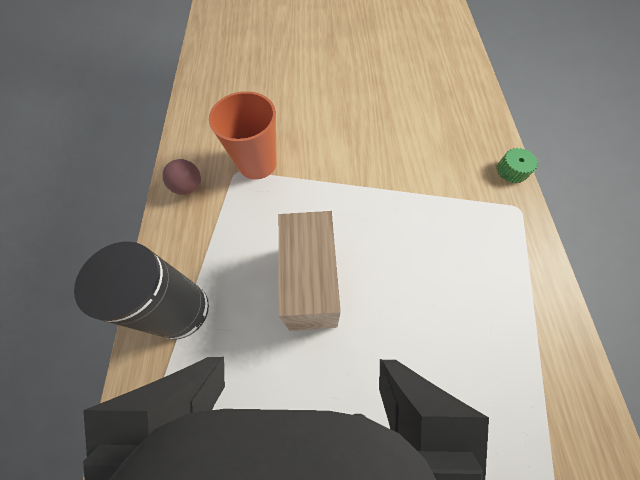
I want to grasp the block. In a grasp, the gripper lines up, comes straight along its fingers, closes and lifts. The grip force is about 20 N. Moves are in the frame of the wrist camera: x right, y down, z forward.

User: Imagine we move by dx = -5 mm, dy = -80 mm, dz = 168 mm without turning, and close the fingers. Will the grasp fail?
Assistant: Yes.
